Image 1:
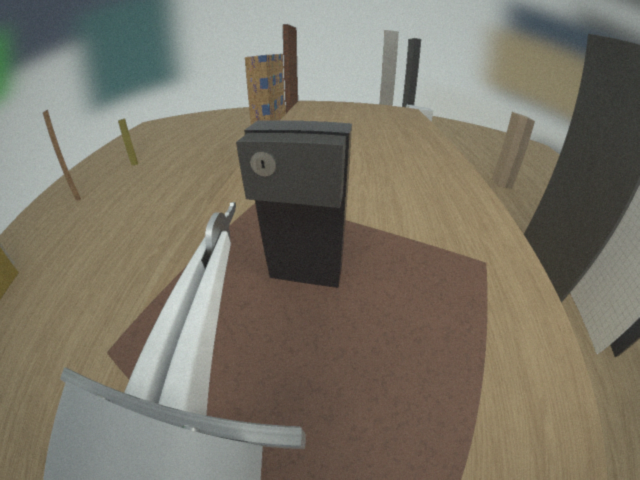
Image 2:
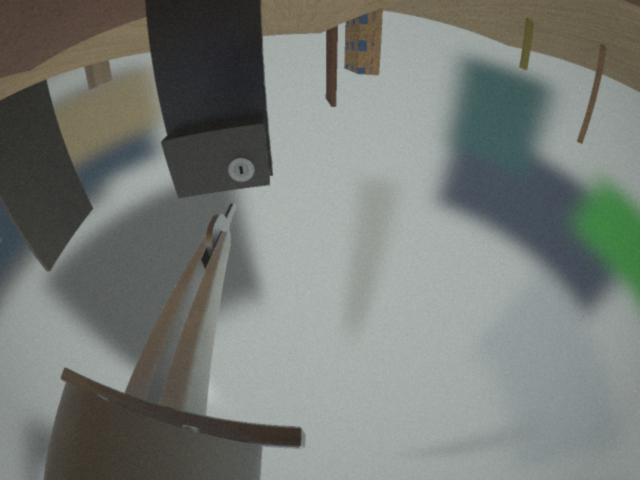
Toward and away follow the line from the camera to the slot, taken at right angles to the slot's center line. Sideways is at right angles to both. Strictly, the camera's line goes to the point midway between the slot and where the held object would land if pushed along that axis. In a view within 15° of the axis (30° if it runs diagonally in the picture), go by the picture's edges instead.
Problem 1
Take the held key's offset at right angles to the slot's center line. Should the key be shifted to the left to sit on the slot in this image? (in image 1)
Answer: Yes
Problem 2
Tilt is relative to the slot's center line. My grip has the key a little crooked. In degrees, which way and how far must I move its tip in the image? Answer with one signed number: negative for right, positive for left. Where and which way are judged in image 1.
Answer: -8°
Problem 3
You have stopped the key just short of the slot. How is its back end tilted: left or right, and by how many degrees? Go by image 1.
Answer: Right, 8°
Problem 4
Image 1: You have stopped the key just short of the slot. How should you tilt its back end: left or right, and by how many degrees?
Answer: Left, 8°
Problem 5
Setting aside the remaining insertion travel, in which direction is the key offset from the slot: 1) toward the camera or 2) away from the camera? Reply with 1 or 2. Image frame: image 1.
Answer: 2
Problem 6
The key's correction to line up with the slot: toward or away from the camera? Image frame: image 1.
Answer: Toward
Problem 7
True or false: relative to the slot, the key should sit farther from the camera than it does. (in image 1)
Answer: False
